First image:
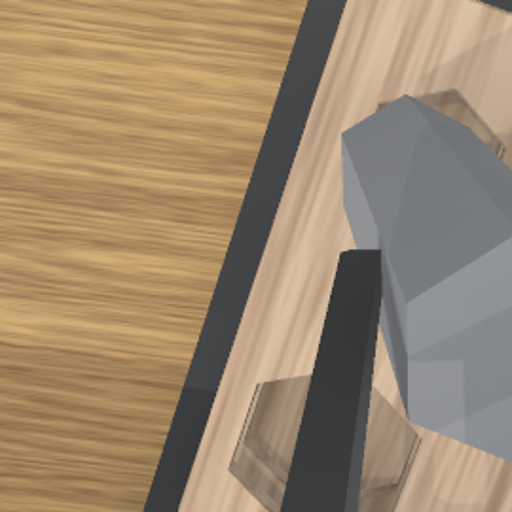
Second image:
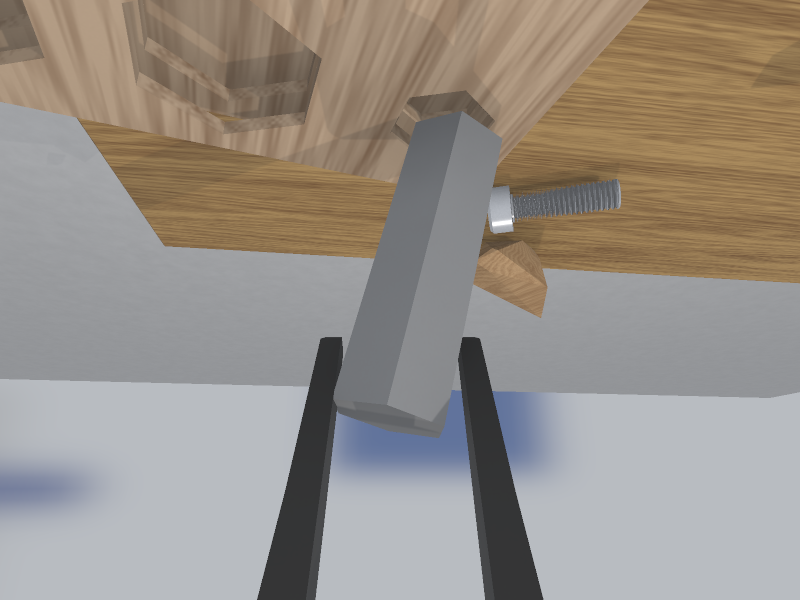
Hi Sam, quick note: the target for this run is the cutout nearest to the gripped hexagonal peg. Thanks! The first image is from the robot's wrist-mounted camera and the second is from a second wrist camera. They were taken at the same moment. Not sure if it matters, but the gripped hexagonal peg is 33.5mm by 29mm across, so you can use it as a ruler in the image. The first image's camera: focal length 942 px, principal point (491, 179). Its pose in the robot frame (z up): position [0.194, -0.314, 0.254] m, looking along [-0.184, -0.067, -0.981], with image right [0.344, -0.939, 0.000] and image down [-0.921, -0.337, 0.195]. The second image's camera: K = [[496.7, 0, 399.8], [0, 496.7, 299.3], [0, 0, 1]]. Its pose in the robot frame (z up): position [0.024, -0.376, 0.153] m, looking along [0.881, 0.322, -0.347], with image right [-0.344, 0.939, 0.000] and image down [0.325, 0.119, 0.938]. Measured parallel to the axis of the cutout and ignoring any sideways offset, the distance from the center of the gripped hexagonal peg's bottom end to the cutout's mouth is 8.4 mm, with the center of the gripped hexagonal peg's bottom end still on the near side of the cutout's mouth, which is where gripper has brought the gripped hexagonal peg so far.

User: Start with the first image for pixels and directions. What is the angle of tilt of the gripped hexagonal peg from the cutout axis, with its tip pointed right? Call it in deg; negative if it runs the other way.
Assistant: -14
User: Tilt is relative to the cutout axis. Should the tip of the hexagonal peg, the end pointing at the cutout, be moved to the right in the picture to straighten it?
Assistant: Yes
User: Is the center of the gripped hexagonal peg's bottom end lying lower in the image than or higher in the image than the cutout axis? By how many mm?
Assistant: 0 mm
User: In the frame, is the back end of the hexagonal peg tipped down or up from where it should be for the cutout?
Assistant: down
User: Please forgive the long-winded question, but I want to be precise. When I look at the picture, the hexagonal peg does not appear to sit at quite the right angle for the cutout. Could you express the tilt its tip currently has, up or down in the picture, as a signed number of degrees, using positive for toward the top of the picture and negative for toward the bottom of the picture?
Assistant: +5°
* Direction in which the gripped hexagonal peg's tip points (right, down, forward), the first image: [-0.24, -0.27, 0.93]
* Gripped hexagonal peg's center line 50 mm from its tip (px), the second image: (424, 272)
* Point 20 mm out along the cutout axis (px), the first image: (424, 178)
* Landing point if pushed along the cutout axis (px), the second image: (455, 128)
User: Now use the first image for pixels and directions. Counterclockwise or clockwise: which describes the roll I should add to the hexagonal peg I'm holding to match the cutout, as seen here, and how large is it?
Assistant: Clockwise, 20°.
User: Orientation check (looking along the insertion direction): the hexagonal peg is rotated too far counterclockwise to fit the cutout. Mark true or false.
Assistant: True
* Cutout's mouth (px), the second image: (441, 127)
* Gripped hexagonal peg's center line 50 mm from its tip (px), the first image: (449, 239)
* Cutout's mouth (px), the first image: (430, 161)
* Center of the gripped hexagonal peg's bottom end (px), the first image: (406, 166)
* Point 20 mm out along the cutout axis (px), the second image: (443, 176)
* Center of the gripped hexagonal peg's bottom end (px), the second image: (456, 148)
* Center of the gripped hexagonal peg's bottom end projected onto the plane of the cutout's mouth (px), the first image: (410, 159)
